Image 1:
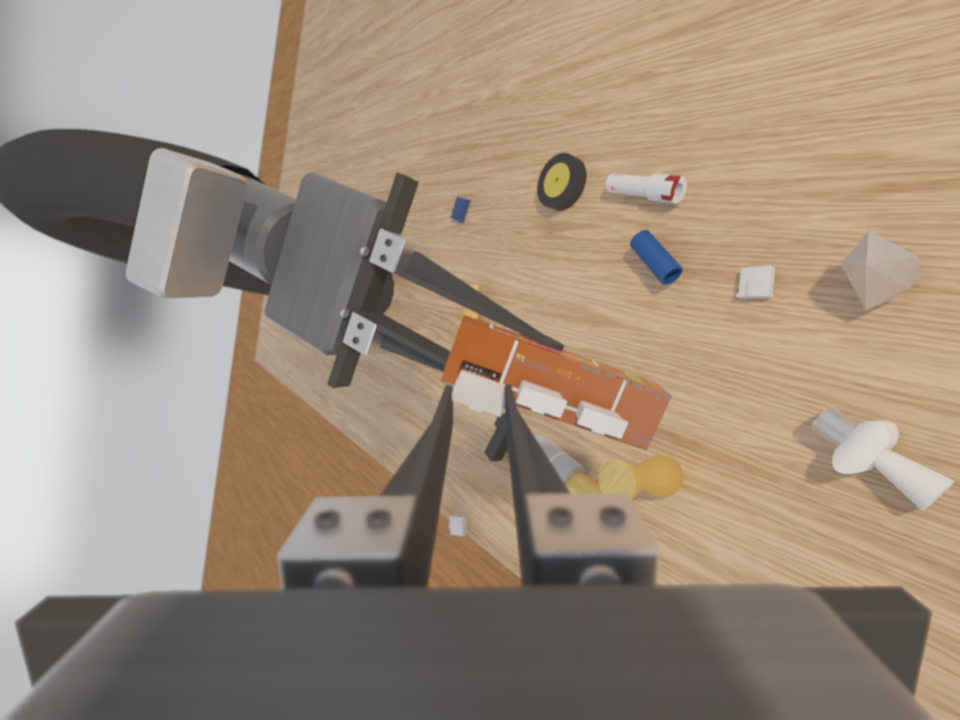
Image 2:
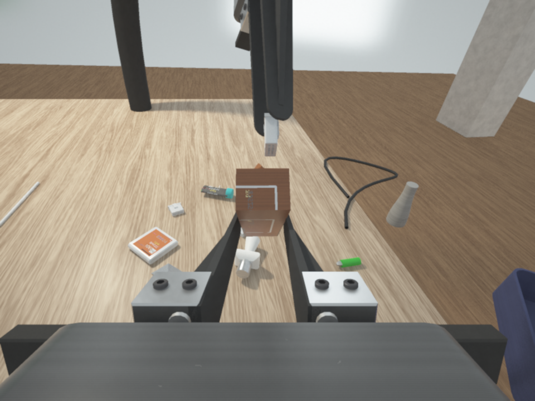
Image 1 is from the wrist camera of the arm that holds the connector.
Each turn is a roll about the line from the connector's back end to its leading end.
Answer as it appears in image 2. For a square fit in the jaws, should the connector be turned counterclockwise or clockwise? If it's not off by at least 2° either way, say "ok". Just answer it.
clockwise
